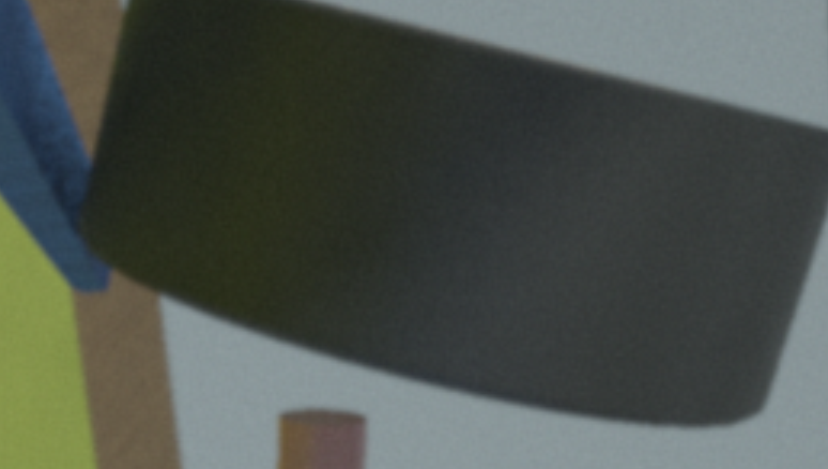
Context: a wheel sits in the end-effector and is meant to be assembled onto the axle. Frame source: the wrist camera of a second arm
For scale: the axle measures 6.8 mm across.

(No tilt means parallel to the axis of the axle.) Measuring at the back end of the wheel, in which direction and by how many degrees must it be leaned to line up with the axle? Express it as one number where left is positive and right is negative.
+12°
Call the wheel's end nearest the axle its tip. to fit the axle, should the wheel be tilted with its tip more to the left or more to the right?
right
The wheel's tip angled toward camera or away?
away
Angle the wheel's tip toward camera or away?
toward
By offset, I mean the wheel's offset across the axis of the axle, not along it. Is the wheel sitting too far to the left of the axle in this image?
No
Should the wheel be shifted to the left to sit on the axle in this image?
Yes
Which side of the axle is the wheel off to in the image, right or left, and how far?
Right, 6.7 mm
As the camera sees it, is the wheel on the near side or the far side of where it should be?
the far side
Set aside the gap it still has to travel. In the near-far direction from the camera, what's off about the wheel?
It's too far from the camera.
